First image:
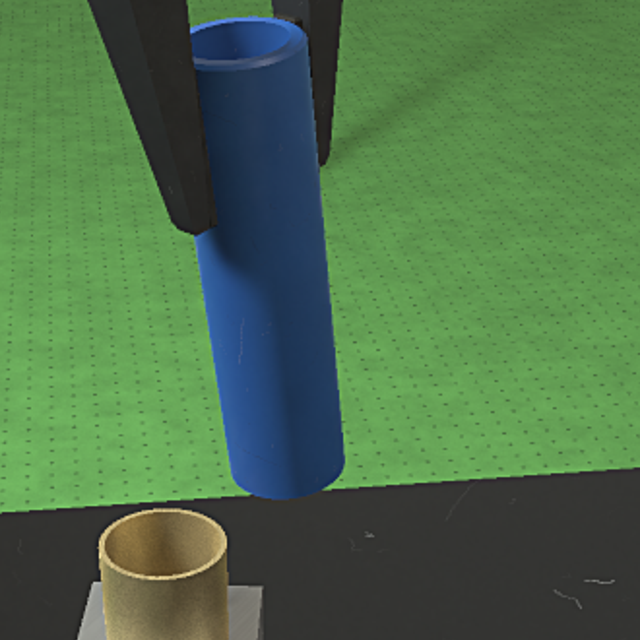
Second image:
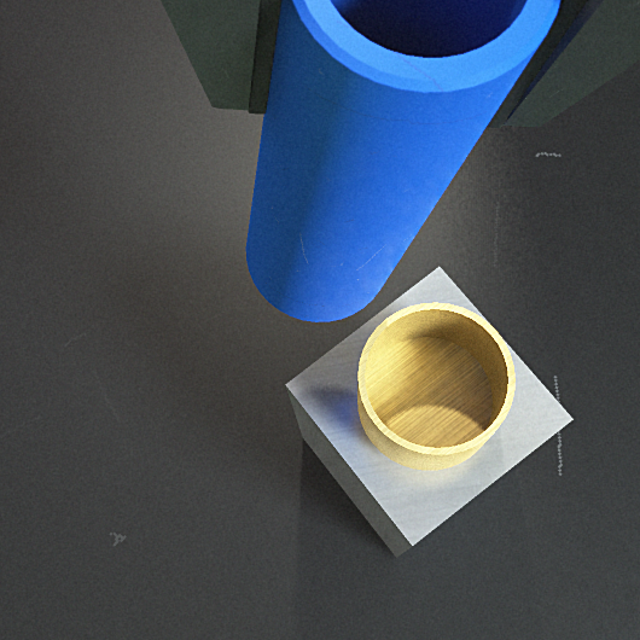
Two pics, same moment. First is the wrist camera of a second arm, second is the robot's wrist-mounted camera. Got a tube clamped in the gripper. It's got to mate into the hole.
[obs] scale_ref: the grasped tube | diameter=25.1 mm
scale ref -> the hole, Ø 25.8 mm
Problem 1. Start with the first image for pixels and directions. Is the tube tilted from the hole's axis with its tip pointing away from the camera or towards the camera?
Away

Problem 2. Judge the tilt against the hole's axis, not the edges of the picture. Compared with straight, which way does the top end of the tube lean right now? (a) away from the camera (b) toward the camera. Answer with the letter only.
b

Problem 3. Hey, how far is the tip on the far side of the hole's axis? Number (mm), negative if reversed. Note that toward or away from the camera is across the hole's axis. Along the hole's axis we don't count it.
+2.4

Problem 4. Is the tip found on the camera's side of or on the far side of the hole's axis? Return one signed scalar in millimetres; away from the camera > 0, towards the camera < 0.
+2.4

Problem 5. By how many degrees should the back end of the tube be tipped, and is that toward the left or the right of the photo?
6.2°, toward the right.

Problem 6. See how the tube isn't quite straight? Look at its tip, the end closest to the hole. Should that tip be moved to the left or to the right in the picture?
Left

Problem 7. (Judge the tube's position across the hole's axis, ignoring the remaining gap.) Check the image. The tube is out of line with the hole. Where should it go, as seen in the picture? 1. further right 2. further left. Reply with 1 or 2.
2

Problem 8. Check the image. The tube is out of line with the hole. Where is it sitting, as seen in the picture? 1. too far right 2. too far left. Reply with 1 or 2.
1
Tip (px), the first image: (288, 464)
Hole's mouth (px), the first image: (162, 542)
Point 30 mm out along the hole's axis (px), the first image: (156, 424)
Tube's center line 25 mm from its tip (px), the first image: (275, 366)
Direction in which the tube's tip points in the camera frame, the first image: [0.07, 0.77, 0.64]
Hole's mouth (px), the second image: (435, 377)
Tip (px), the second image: (318, 251)
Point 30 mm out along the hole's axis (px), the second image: (450, 340)
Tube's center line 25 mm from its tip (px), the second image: (335, 204)
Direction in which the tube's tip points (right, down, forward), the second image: [-0.02, 0.24, 0.97]
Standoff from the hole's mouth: 18.3 mm
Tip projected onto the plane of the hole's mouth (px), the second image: (321, 281)
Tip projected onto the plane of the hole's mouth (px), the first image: (287, 533)
